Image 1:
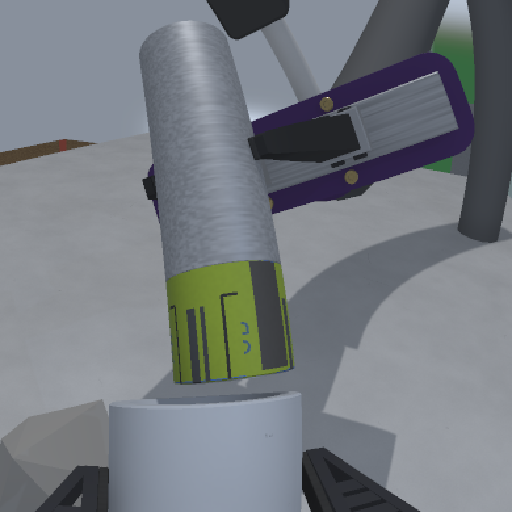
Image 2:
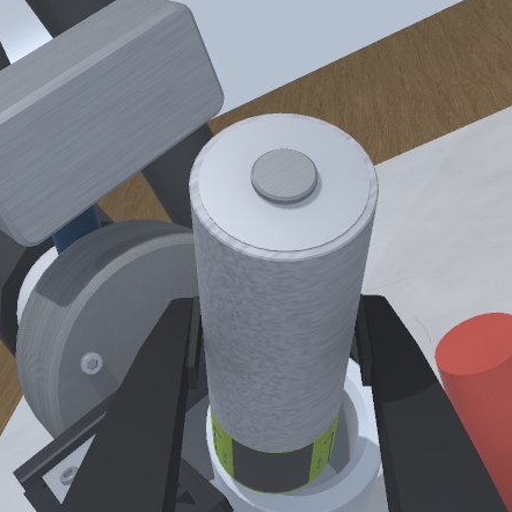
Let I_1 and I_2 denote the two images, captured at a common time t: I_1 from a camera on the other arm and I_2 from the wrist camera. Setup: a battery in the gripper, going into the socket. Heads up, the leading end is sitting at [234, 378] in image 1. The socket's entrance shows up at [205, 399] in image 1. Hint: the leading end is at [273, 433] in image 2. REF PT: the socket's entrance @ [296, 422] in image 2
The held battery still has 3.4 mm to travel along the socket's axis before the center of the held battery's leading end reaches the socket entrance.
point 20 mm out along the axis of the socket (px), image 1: [201, 286]
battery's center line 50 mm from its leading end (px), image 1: [199, 123]
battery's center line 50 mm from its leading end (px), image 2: [280, 277]
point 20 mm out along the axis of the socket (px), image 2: [297, 377]
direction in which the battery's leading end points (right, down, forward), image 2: [-0.02, 0.64, 0.77]
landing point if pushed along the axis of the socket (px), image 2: [273, 440]
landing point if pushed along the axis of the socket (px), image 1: [235, 397]

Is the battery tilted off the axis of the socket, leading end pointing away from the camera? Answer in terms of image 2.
no

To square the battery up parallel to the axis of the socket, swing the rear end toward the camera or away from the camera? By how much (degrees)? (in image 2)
toward, 3 degrees

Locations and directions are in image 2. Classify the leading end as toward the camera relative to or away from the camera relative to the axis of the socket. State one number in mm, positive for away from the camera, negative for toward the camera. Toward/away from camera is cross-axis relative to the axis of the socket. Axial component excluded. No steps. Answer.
-3.3

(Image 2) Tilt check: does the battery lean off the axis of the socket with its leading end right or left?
left

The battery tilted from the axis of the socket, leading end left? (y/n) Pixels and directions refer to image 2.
yes

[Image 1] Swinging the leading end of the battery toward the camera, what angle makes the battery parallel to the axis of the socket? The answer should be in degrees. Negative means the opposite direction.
2

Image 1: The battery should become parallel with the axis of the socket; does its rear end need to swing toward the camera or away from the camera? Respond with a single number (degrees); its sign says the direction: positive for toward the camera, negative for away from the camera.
-2

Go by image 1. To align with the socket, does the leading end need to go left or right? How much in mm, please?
left, 5.1 mm
